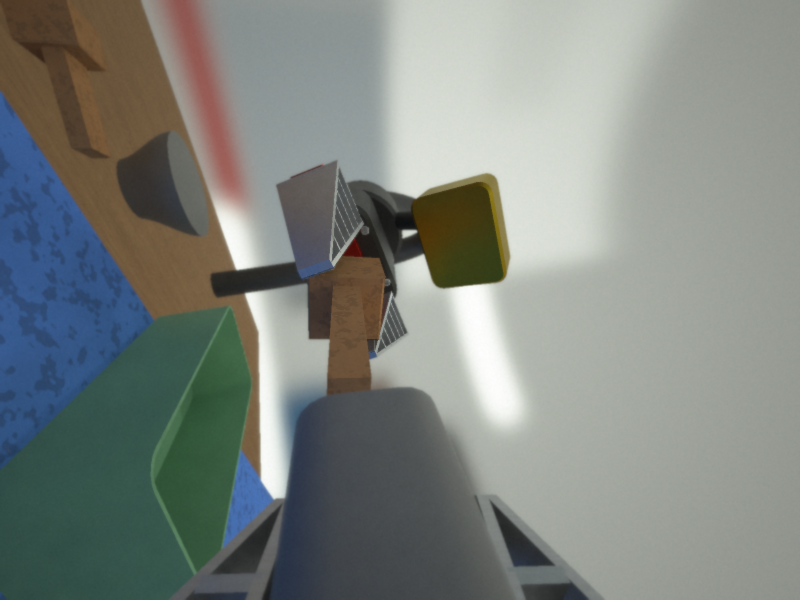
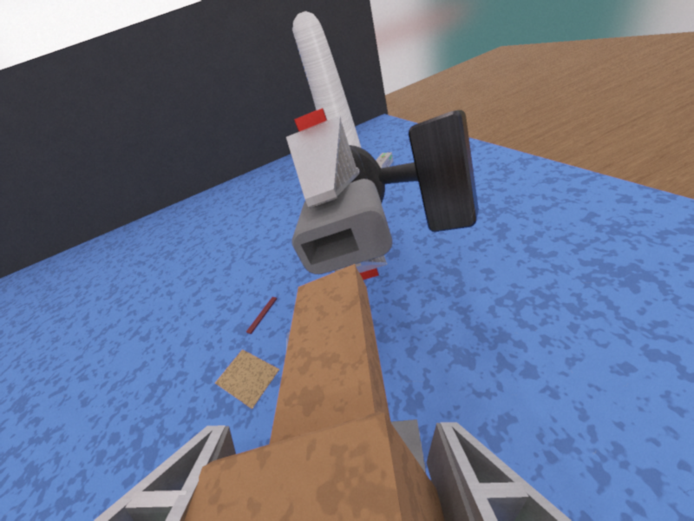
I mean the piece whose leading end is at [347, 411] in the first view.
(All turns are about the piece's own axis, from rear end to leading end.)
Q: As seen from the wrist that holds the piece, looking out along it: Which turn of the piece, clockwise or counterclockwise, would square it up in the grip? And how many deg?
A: clockwise, 26 degrees
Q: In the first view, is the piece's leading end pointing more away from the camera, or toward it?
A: toward
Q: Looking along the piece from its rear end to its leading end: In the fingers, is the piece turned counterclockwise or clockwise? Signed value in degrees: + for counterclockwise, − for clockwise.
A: 26
